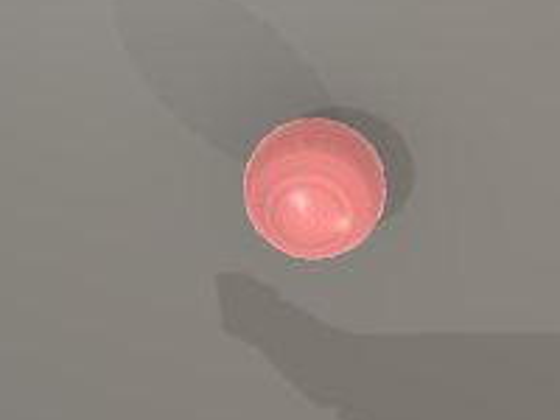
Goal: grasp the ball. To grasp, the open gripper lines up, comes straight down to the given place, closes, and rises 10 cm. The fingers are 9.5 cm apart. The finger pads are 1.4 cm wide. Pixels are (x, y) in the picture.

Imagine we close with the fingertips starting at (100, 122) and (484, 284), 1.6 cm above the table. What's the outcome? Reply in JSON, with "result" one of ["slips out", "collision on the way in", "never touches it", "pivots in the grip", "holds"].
{"result": "holds"}
